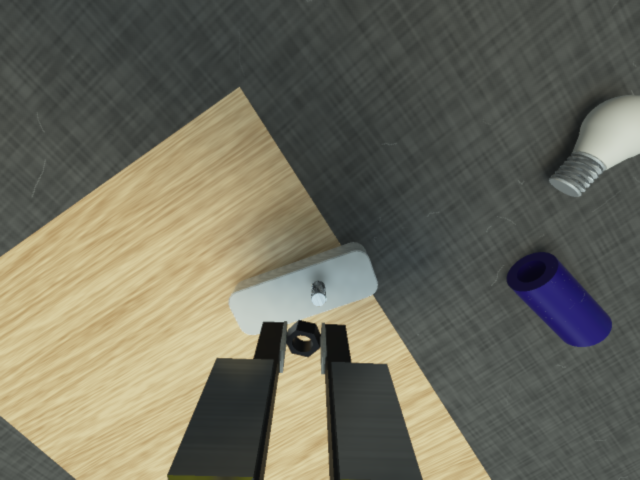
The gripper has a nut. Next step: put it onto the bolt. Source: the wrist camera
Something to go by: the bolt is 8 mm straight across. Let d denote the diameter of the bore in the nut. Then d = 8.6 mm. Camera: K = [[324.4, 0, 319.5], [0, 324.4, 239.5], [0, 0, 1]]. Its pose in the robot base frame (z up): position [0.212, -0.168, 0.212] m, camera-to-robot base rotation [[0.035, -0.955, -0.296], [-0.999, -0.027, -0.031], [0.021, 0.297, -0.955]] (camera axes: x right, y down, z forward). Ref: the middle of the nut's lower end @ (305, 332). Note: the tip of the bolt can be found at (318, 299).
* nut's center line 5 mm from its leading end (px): (303, 341)
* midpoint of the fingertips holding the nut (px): (304, 332)
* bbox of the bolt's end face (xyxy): [311, 293, 326, 306]
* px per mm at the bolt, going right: 1.9
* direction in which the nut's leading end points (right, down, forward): [0.13, -0.42, 0.90]
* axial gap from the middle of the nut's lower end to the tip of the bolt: 30.2 mm
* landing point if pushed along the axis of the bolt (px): (306, 299)

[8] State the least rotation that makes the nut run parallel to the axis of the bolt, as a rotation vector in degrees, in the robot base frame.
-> [8, 8, 0]

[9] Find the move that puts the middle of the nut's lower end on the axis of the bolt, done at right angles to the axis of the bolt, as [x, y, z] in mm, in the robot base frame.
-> [-0.2, -6.3, 0.0]

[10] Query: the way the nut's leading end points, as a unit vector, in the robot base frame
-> [0.14, -0.14, -0.98]

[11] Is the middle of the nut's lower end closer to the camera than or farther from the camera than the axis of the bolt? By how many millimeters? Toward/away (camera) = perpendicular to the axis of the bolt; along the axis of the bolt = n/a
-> 0.4 mm closer
